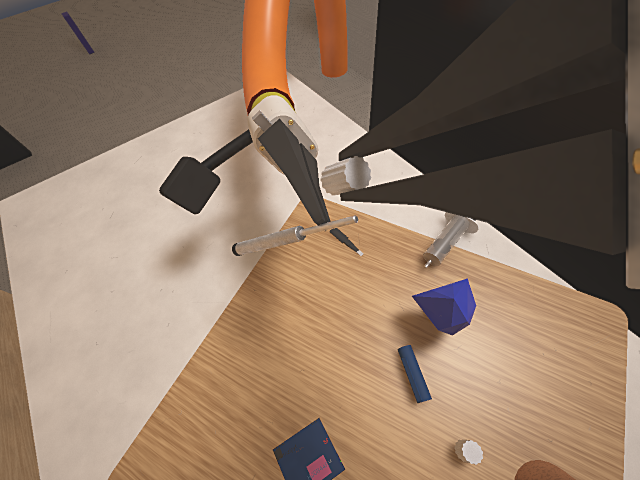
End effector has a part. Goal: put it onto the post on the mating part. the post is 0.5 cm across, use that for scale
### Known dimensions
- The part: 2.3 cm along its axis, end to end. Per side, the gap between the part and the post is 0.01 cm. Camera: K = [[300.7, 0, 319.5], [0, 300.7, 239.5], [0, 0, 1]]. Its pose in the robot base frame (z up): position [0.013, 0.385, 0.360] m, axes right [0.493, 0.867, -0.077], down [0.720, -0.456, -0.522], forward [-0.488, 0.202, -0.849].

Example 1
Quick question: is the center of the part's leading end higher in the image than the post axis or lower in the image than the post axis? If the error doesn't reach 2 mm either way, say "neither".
Higher

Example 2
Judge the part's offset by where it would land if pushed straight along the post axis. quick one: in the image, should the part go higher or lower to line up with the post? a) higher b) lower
b

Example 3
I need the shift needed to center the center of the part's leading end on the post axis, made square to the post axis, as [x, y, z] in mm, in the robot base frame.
[15.9, 9.6, -25.8]

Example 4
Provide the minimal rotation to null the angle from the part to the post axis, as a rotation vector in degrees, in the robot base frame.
[-15, -1, 15]

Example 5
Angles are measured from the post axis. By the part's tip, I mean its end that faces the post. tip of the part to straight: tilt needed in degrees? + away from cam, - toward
-20°

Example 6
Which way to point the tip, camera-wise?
Toward the camera.

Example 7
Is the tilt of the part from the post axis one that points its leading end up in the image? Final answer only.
Yes

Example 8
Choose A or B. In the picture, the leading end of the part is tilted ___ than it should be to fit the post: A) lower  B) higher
B

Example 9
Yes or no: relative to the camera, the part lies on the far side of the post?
No
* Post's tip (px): [356, 218]
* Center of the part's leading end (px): [333, 180]
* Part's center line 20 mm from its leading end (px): [355, 174]
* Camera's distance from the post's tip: 19.5 cm
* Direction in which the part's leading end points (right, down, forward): [-0.53, -0.01, 0.85]
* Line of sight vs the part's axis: 36°
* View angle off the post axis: 58°
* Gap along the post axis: 3 mm
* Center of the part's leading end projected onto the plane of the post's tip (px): [329, 181]
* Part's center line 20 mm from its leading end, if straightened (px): [362, 169]
